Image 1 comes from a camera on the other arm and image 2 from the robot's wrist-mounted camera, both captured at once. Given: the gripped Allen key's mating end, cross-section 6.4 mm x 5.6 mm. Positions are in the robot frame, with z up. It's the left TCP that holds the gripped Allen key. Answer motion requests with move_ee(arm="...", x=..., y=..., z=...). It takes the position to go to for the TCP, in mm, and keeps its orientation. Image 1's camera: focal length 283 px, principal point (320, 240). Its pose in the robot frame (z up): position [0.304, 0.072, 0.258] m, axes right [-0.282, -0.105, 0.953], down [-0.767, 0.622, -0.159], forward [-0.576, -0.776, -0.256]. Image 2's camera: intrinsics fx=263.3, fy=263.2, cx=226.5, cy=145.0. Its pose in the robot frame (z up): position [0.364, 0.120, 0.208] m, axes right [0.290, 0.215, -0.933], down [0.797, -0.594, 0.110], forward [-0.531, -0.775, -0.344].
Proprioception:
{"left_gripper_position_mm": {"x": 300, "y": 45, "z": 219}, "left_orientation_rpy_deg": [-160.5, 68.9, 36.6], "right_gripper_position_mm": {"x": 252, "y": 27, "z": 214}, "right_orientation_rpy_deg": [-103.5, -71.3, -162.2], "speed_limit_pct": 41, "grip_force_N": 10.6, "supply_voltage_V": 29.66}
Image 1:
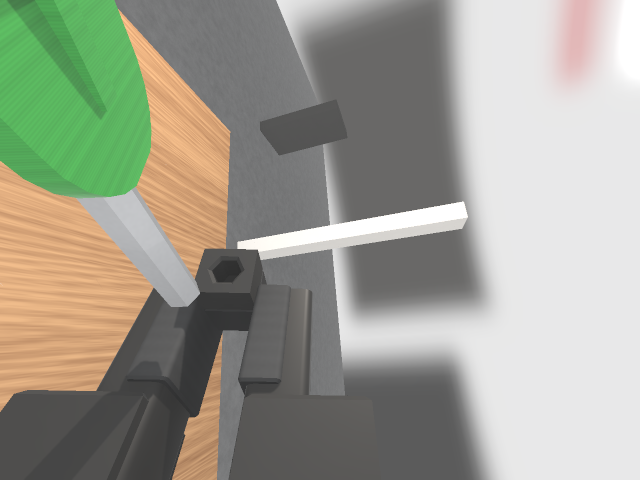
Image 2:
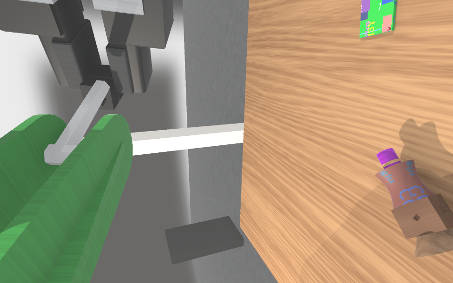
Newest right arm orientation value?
[-103.5, -71.3, -162.2]

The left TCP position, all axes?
{"x": 300, "y": 45, "z": 219}
